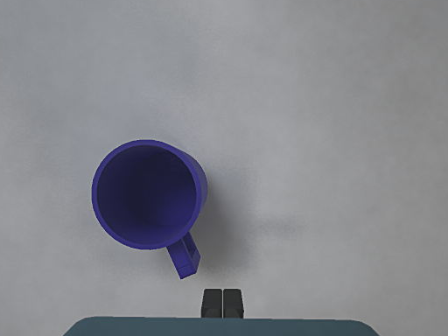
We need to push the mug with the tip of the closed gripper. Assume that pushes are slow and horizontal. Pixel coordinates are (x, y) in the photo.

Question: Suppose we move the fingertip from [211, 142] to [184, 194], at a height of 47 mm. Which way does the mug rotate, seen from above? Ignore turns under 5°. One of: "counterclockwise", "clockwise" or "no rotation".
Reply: clockwise
